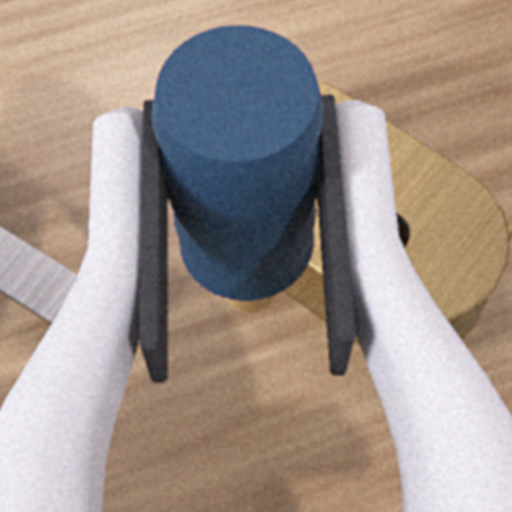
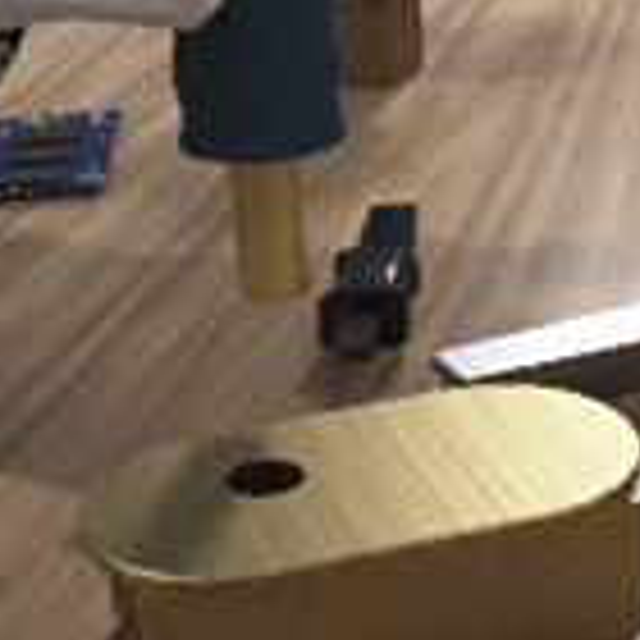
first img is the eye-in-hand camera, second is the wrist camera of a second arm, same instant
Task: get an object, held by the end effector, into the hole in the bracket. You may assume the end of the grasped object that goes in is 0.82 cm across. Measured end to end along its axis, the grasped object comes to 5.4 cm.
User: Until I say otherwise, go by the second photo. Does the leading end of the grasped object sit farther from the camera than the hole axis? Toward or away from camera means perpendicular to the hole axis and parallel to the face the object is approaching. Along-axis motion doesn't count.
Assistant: Yes
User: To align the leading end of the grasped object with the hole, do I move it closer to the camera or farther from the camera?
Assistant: Closer
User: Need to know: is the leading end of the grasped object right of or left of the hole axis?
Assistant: Right
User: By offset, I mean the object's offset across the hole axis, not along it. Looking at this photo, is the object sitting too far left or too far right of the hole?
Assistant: It's sitting too far right.
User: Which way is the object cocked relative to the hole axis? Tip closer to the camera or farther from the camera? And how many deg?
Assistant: Closer, 1 degree
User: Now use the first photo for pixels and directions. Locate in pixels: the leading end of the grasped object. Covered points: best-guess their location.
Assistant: [250, 288]
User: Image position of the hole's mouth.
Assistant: [385, 231]
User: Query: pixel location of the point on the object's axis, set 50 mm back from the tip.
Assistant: [238, 112]
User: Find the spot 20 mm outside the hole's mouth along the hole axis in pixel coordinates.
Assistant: [399, 174]
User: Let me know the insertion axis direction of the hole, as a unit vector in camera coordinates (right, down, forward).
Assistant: [-0.01, 0.44, 0.90]
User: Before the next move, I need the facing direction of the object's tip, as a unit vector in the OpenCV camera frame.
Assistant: [0.00, 0.44, 0.90]
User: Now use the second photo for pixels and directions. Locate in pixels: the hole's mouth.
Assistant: [265, 477]
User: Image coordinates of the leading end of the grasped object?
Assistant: [276, 292]
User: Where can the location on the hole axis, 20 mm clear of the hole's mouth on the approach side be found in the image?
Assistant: [247, 299]
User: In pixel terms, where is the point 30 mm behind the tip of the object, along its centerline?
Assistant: [253, 30]
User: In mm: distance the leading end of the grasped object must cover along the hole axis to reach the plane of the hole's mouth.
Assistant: 9.9 mm
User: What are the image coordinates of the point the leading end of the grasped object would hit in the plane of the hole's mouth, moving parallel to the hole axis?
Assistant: [283, 370]
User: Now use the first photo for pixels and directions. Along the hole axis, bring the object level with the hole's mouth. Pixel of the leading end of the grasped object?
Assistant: [251, 312]
